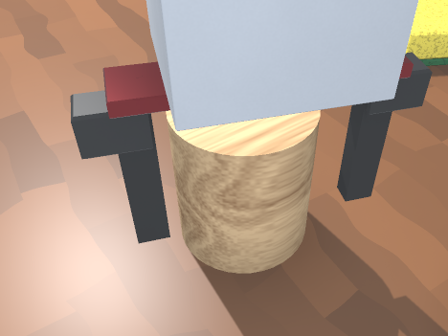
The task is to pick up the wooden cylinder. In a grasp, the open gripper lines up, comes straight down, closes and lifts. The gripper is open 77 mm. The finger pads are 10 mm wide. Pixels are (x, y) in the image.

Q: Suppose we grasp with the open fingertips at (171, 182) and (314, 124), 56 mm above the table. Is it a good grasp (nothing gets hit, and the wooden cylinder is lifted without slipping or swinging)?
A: Yes
